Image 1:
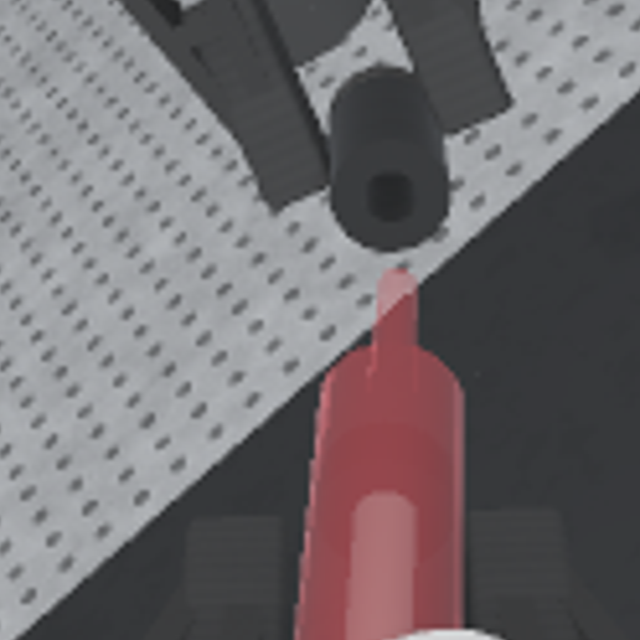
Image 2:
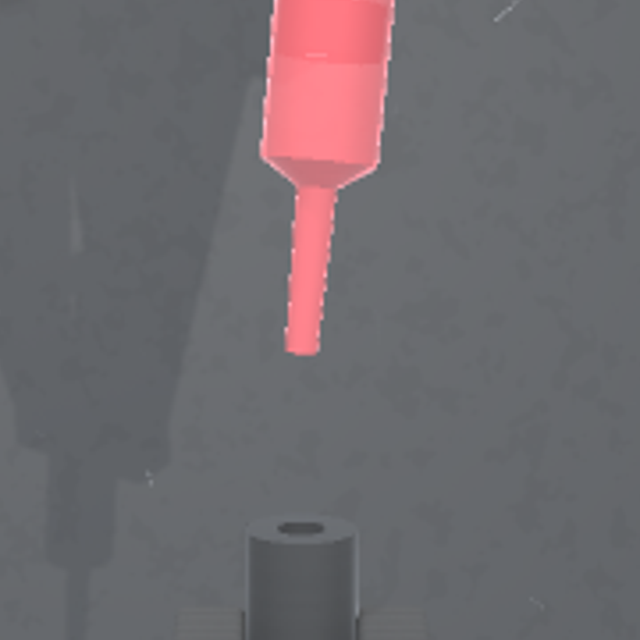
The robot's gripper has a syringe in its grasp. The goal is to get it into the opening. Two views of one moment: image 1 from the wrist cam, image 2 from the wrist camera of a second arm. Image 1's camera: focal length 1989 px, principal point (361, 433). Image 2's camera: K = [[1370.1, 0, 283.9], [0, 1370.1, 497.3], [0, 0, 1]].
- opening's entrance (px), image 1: (390, 197)
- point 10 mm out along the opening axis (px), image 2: (301, 452)
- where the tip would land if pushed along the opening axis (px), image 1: (391, 197)
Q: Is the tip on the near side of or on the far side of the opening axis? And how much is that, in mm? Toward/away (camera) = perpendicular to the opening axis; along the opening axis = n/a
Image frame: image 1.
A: 0 mm
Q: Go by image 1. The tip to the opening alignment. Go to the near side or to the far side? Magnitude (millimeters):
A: 0 mm
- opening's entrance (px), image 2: (301, 528)
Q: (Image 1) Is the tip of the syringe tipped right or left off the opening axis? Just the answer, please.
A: right
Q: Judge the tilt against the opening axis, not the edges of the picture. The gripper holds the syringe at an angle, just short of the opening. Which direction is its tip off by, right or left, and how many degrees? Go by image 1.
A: Right, 4.0 degrees
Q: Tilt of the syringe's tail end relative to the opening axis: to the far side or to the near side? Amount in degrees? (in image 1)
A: far side, 4.4°
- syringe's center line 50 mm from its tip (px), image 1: (381, 576)
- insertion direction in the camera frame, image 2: [0.00, 0.97, 0.24]
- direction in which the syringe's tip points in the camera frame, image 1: [0.04, -0.58, 0.81]
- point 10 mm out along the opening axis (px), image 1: (393, 232)
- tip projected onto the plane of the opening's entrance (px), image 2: (300, 528)
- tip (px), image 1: (398, 282)
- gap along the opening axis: 23 mm
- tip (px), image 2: (301, 352)
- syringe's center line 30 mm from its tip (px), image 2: (324, 103)
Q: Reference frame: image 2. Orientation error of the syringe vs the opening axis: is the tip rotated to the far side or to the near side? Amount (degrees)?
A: near side, 2.9°
